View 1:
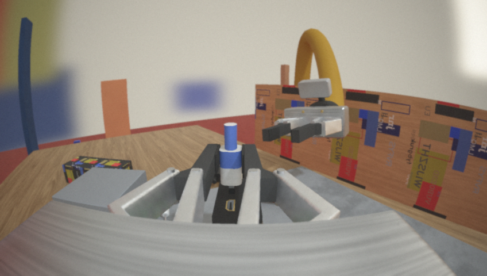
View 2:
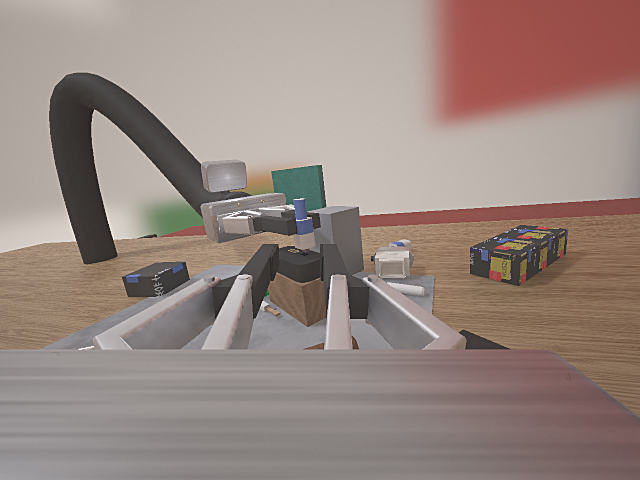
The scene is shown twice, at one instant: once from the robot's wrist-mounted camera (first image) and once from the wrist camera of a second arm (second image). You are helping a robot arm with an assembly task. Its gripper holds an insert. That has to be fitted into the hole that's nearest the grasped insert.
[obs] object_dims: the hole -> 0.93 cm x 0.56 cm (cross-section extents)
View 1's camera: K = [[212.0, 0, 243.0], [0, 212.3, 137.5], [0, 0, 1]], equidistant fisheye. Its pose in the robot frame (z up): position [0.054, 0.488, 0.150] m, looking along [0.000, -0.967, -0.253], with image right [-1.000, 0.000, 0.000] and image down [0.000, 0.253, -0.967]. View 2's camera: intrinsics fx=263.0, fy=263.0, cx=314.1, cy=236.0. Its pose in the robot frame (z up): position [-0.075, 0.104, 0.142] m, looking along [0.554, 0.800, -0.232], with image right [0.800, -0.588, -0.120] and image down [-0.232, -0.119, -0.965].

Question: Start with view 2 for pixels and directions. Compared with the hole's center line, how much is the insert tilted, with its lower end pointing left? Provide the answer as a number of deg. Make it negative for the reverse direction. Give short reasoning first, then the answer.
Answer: Lower end at x=305, y=251
50 mm back along its center line: x=299, y=203
If it were straight, that would be at x=299, y=203
The difference has a component of 0.1 px right
At about 1.01 px/mm, that's 0.1 / 1.01 = 0.1 mm
Its top leans asin(0.1 / 50) = 0° that way
Final answer: 0
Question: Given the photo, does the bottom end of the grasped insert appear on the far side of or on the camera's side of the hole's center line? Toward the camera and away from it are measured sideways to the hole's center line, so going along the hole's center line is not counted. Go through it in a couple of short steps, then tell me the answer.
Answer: View 2: lower end at x=305, y=251, hole at x=304, y=254
View 1: lower end at x=231, y=185, hole at x=231, y=191
Let g be the gap along the axis, d the offset away from view 2's camera, and s the offset to the right in view 2
s ≈ 1.5 mm
In view 2 it looks 3.1 mm out along the axis: 0.96 g + 0.29 d = 3.1
In view 1 it looks 4.8 mm out along the axis: 0.87 g - 0.39 d + 0.28 s = 4.8
Solving: g = 4.0 mm, d = -2.4 mm
Final answer: Camera's side
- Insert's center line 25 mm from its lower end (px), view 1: x=231, y=158
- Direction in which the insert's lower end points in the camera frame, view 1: [0.00, 0.97, 0.25]
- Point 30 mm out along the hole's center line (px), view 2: x=300, y=226
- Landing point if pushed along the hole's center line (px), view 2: x=306, y=254
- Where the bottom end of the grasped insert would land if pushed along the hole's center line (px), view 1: x=231, y=189
